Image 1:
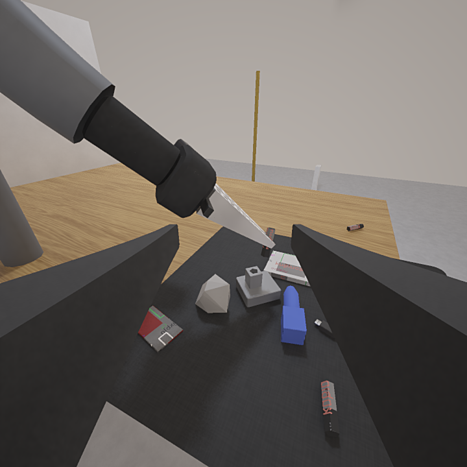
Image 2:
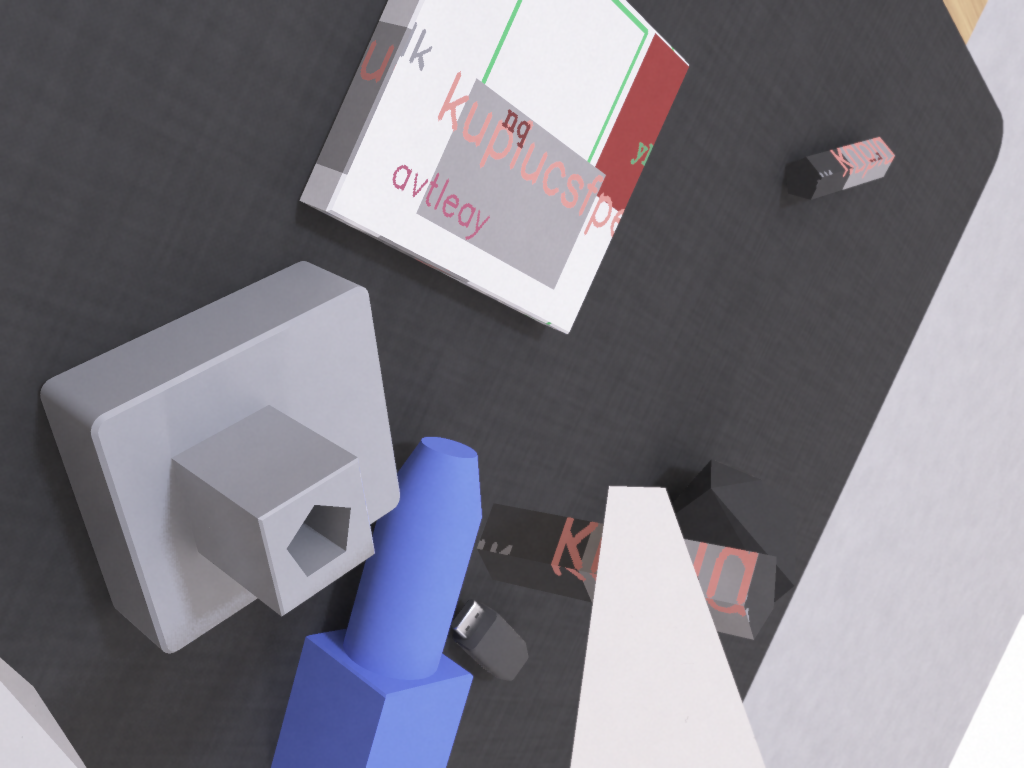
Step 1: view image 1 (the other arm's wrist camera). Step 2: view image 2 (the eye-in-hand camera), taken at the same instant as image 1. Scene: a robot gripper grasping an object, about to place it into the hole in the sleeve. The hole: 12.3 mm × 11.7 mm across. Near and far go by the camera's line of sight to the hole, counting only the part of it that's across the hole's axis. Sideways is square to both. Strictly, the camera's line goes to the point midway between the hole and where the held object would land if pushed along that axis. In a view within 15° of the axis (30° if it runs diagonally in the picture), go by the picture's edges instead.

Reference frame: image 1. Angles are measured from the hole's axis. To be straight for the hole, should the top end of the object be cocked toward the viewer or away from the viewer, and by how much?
Toward the viewer, 13.7°
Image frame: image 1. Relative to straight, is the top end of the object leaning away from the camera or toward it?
It leans 13.7 degrees away from the camera.
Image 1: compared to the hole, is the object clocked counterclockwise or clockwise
clockwise
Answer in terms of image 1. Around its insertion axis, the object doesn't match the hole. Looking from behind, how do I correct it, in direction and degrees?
Counter-clockwise by 4.1°
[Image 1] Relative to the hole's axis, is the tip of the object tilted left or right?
Left
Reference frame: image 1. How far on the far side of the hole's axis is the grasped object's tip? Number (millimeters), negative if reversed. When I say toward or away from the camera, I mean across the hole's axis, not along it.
8.4
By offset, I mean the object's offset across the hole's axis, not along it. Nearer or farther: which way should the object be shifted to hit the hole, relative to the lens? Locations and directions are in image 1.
Nearer
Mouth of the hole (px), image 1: [253, 271]
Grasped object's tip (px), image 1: [264, 255]
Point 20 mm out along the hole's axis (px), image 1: [254, 259]
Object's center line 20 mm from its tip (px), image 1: [268, 242]
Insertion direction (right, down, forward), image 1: [0.00, 0.86, 0.51]
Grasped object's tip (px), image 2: [500, 538]
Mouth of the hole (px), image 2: [321, 538]
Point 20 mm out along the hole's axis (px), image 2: [409, 597]
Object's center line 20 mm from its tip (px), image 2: [621, 563]
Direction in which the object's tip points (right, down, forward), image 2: [-0.84, -0.10, 0.53]
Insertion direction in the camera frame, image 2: [-0.71, -0.34, 0.61]
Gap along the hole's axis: 22.0 mm
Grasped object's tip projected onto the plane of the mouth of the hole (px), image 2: [401, 480]
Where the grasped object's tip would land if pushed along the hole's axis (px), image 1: [263, 268]
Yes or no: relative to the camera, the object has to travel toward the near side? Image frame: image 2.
Yes
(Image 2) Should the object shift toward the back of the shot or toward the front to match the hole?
Toward the front
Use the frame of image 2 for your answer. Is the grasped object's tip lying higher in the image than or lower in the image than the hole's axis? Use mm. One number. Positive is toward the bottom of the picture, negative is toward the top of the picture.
-14.0
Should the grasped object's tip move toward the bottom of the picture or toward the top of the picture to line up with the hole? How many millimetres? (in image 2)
Down, 14.0 mm
